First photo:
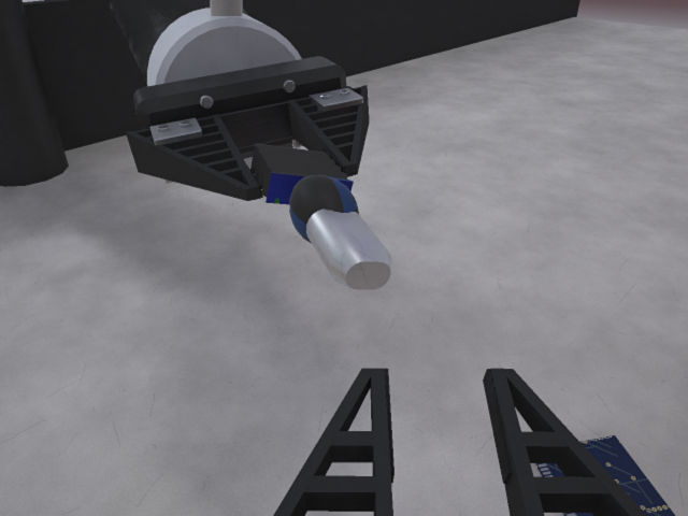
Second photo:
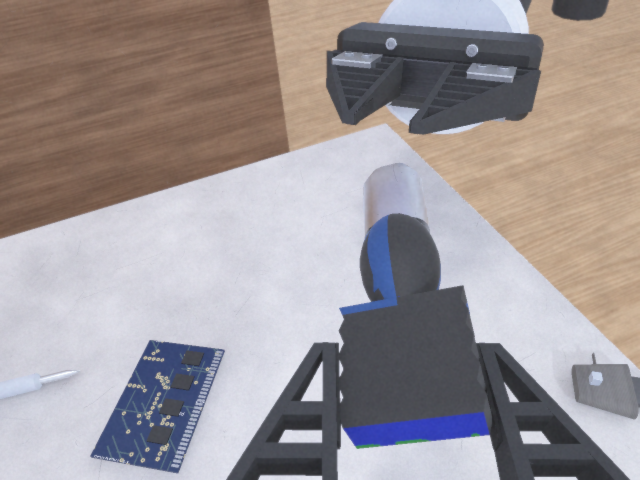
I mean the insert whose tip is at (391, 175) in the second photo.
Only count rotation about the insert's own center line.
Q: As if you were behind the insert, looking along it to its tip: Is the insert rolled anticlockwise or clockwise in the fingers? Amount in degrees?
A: 19° anticlockwise
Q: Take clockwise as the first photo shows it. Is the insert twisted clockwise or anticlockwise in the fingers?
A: Clockwise
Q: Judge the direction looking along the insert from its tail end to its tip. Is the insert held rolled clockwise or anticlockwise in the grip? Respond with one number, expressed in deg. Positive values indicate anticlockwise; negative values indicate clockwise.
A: 19
